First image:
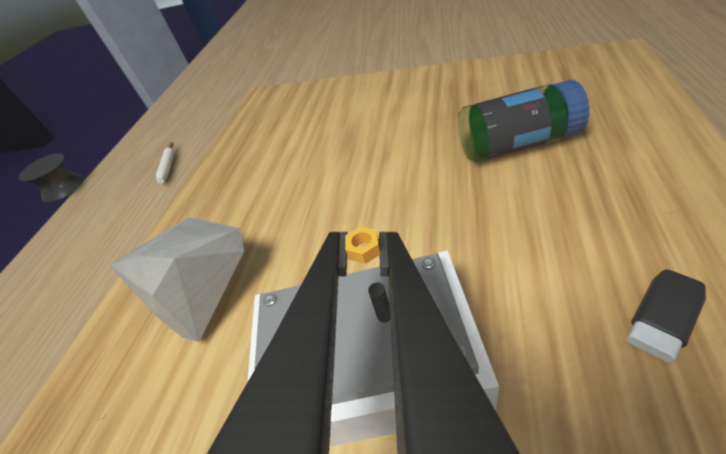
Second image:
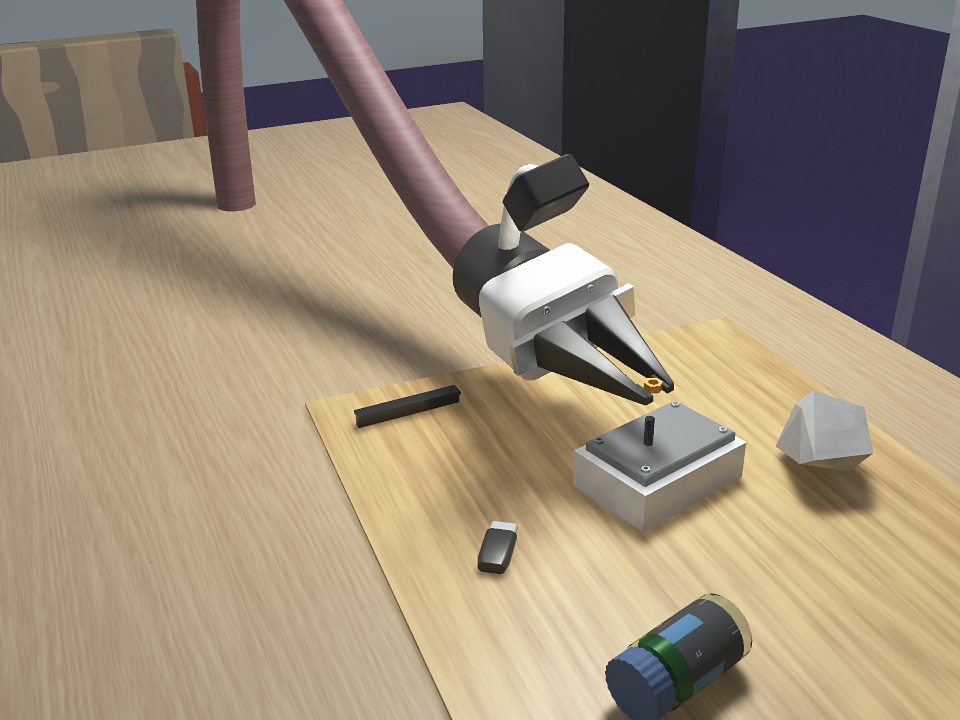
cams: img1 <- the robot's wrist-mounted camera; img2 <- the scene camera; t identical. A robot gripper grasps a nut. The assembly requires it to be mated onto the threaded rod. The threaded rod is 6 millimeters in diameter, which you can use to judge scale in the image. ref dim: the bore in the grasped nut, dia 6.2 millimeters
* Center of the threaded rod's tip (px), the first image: [376, 288]
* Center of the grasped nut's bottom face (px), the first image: [364, 250]
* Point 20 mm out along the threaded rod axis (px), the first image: [364, 252]
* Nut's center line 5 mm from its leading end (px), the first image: [361, 240]
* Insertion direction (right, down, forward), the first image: [0.20, 0.68, 0.71]
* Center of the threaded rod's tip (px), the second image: [649, 418]
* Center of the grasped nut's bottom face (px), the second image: [652, 389]
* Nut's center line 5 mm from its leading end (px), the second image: [653, 382]
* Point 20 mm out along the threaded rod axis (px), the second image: [652, 389]
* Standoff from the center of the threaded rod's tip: 20 mm
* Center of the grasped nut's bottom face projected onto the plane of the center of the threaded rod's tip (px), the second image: [650, 418]
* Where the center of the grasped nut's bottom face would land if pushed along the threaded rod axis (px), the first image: [375, 287]
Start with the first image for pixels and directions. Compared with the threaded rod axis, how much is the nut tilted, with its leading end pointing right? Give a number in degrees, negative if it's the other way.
-0.5
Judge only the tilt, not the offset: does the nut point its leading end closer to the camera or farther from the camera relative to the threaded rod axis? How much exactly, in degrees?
0.0°
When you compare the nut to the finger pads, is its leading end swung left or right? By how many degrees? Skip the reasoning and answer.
Right, 11.1°
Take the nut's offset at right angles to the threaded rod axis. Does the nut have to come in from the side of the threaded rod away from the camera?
Yes
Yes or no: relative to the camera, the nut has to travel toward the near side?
Yes
